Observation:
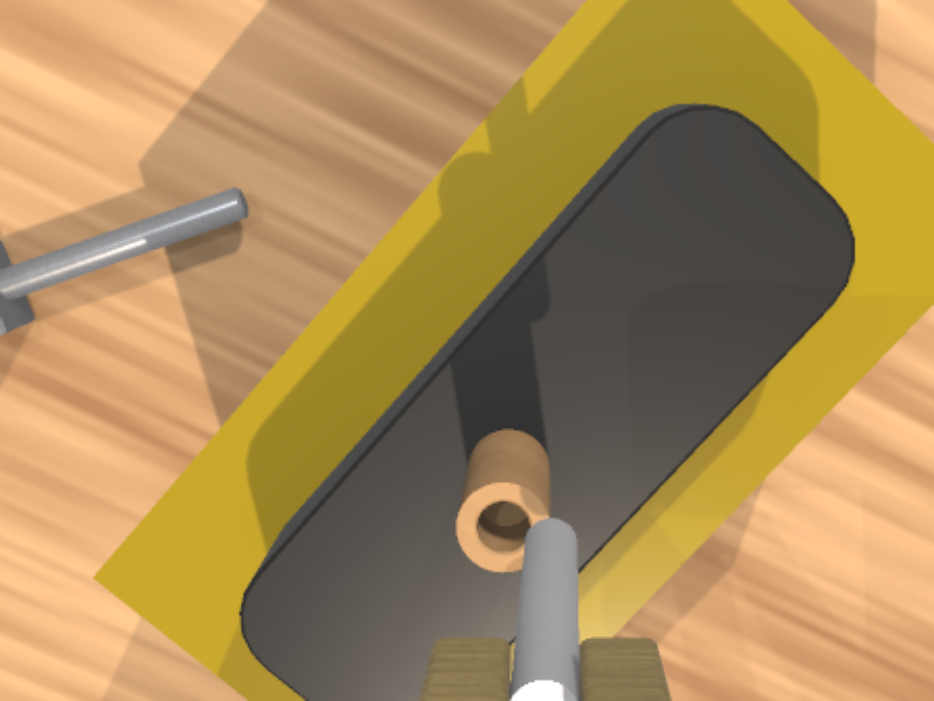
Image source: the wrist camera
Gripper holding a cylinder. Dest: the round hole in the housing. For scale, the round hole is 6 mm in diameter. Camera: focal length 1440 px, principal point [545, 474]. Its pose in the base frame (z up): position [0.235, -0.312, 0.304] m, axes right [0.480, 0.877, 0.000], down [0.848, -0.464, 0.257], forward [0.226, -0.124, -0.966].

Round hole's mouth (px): [503, 527]
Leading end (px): [551, 543]
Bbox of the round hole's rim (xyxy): [476, 502, 530, 553]
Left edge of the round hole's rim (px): [476, 526]
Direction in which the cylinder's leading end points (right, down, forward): [0.02, -0.26, 0.97]
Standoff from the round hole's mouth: 6.0 mm
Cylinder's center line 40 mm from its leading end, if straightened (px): [553, 693]
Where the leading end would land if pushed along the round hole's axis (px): [550, 527]

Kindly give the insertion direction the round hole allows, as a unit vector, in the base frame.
[0.00, 0.00, -1.00]

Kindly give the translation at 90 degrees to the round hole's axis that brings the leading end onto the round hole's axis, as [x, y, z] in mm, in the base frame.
[-2.5, -4.7, 0.0]

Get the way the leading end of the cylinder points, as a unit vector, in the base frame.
[0.01, 0.01, -1.00]

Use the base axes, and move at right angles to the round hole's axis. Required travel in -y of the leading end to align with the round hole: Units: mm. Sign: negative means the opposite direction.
4.7

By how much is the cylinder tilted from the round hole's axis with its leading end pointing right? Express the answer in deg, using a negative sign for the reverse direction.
1

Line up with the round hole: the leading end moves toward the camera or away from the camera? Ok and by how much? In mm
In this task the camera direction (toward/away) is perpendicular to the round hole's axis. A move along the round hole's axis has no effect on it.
Away, 0.3 mm
